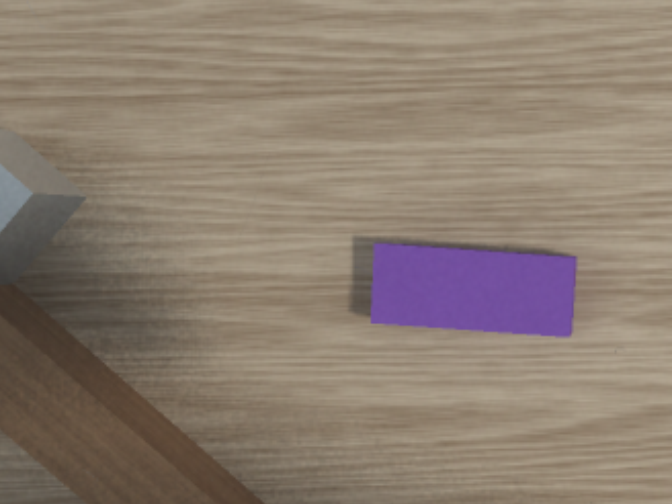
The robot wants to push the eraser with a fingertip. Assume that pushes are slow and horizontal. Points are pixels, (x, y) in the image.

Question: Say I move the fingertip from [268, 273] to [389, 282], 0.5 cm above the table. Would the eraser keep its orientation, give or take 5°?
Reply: Yes.
